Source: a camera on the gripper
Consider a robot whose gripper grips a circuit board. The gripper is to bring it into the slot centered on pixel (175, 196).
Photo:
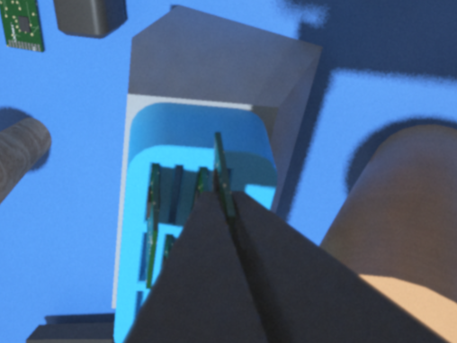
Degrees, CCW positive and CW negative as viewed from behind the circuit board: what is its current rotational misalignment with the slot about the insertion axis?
6°
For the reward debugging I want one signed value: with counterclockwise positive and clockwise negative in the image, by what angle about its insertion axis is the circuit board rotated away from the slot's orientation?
6°
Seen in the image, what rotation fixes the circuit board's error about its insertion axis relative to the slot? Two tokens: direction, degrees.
clockwise 6
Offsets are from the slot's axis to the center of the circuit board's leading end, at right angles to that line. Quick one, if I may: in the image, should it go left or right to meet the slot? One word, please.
left
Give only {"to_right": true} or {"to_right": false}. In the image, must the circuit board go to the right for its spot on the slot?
{"to_right": false}
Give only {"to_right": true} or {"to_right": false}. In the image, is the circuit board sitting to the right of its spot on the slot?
{"to_right": true}
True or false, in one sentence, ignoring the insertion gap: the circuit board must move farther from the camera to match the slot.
True, it must move farther from the camera.
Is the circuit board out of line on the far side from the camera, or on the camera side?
On the camera side, 16.9 mm.
